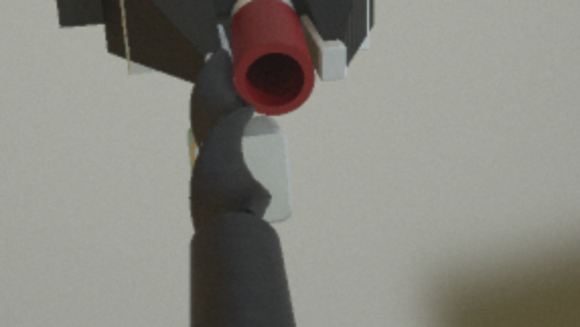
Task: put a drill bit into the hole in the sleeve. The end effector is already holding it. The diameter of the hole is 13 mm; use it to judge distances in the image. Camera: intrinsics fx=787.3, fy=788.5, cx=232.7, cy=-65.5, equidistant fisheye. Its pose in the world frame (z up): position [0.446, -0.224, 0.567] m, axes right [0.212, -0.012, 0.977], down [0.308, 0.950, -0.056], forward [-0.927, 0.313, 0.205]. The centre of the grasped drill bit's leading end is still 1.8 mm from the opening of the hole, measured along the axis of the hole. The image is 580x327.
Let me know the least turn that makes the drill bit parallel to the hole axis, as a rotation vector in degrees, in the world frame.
[0, 1, 2]

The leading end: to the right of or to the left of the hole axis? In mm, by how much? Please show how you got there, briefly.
Leading end at x=219, y=76, hole at x=274, y=80
Gap along the axis ≈ 1.8 mm
Pushed straight in, it lands at x=219, y=72
Its miss has a component of 54.4 px left
Scale that way ≈ 4.68 px/mm
Offset = 54.4 / 4.68 = 11.6 mm
Final answer: Left, 11.6 mm

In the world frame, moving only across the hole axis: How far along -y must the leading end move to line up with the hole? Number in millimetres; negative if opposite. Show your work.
Move right ≈ 11.6 mm, along [0.18, -0.11, 0.98]
Move to the far side ≈ 3.2 mm, along [0.08, 0.99, 0.10]
y: 11.6 × -0.11 + 3.2 × 0.99 = 1.9 mm
Final answer: -1.9

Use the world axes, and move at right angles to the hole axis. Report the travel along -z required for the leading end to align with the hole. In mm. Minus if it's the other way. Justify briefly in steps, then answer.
Move right ≈ 11.6 mm, along [0.18, -0.11, 0.98]
Move to the far side ≈ 3.2 mm, along [0.08, 0.99, 0.10]
z: 11.6 × 0.98 + 3.2 × 0.1 = 11.7 mm
Final answer: -11.7

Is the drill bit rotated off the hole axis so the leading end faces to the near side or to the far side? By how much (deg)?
Far side, 2°

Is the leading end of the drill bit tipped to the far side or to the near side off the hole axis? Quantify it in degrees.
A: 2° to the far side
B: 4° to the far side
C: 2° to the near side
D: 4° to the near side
A

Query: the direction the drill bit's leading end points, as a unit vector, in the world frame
[-0.98, 0.10, 0.16]

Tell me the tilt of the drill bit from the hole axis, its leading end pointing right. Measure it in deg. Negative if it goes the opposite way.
-1

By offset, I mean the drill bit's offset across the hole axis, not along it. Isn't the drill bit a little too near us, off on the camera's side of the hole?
Yes

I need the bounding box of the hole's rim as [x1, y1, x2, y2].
[244, 52, 304, 106]

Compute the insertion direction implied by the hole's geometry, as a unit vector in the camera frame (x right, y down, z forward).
[-0.03, -0.25, 0.97]

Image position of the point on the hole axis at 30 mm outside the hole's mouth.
x=287, y=150

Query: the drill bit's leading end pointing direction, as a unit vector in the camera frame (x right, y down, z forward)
[-0.05, -0.22, 0.98]

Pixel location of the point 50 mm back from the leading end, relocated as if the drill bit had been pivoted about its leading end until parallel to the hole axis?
x=223, y=211
